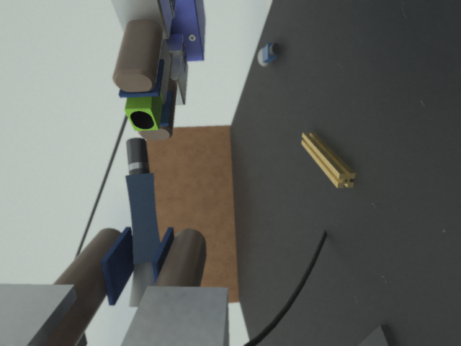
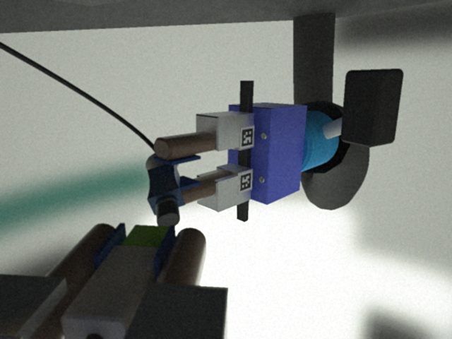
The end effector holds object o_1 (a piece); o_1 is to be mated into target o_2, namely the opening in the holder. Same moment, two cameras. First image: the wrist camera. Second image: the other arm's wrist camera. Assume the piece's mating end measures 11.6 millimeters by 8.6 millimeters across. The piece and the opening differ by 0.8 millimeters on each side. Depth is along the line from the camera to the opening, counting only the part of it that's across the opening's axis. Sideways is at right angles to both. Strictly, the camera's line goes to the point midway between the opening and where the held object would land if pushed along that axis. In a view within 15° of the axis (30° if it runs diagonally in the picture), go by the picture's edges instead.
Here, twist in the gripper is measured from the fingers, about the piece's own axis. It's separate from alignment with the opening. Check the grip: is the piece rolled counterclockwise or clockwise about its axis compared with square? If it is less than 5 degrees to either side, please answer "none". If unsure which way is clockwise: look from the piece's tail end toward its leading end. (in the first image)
clockwise
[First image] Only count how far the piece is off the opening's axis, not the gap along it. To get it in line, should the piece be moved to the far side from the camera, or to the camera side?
To the far side from the camera, 2.8 mm.
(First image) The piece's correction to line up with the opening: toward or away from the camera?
Away
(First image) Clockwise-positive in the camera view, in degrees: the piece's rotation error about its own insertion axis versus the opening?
16°
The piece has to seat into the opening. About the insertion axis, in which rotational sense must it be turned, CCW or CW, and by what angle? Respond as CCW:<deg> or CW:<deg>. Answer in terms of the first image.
CCW:16
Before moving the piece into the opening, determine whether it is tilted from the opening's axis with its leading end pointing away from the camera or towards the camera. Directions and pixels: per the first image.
towards
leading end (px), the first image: [136, 142]
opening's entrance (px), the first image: [142, 120]
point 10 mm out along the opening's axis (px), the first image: [139, 137]
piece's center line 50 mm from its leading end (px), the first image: [148, 258]
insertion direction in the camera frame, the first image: [-0.02, -0.86, 0.51]
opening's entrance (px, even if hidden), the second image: [153, 237]
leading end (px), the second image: [168, 221]
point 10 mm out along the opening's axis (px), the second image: [159, 226]
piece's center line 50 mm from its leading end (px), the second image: [163, 174]
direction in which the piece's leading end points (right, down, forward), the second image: [0.23, 0.44, -0.87]
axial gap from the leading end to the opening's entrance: 15.0 mm
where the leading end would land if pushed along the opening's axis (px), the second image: [160, 237]
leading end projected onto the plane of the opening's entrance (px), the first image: [140, 116]
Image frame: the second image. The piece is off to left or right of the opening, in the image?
Right
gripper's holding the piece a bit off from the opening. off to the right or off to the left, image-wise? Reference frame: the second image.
to the right
